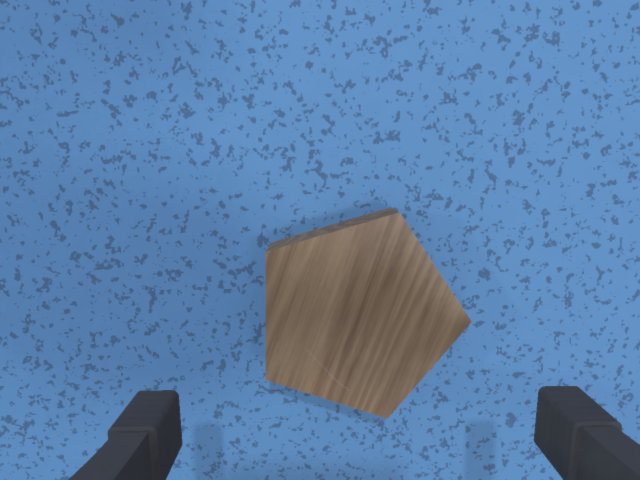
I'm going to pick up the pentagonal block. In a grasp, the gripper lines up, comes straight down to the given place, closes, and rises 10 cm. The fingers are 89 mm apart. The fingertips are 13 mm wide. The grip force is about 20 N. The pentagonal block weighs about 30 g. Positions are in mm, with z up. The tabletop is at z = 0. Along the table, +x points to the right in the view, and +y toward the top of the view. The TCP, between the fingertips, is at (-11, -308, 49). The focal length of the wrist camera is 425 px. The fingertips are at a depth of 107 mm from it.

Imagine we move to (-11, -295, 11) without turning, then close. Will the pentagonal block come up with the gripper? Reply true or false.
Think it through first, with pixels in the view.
Open fingertips: (214, 314) and (482, 312)
Their height above the table: 11 mm
Way in: clear.
The fingers overlap it by 4 mm from their tips.
Width at the pads: 66 mm
Once gripped, the pads press on it head-on.
Weight: about 30 g
Center of mass: (355, 311), 3 mm horizontally from the middle of where it's gripped
The pads can hold that.
Answer: true
